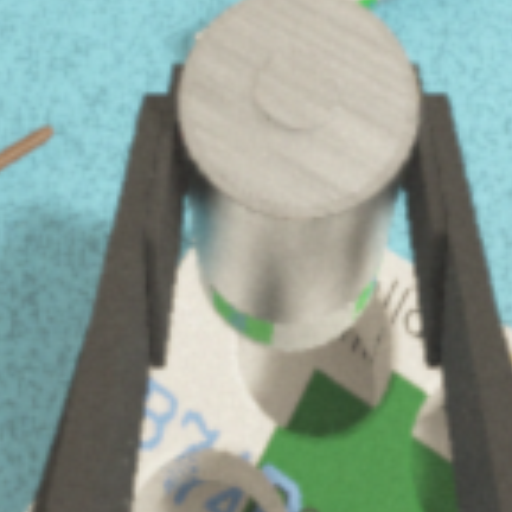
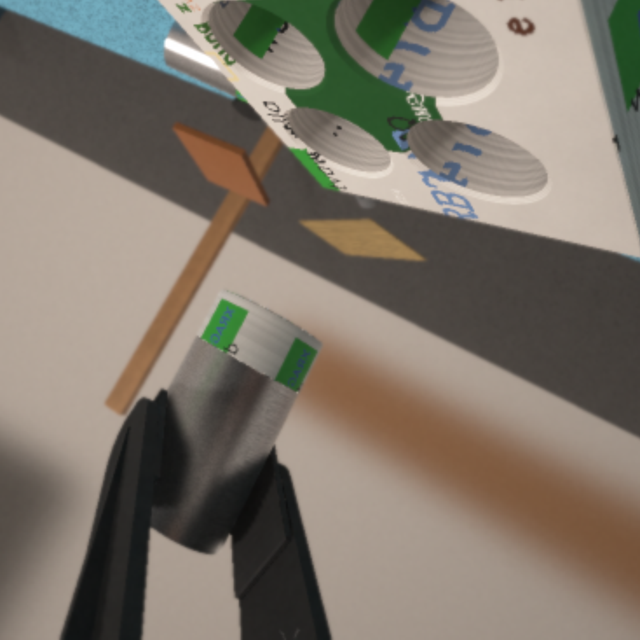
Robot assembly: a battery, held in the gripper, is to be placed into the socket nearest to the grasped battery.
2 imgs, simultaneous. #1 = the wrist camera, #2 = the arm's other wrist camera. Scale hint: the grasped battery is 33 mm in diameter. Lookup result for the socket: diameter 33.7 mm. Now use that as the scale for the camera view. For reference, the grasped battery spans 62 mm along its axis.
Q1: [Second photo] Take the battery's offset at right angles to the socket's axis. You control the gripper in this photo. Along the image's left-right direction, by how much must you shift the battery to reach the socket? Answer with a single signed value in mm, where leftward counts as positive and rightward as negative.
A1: +8 mm
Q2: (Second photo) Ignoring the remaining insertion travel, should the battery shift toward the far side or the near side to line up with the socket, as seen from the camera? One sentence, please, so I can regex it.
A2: It should shift toward the near side.
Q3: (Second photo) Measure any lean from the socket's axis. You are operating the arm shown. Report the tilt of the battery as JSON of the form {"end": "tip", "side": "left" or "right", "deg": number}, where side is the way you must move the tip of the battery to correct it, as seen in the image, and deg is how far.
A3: {"end": "tip", "side": "right", "deg": 2}
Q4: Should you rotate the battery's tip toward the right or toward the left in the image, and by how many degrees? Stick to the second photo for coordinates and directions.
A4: Toward the right, 2°
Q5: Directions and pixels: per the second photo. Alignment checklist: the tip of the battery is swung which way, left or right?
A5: left
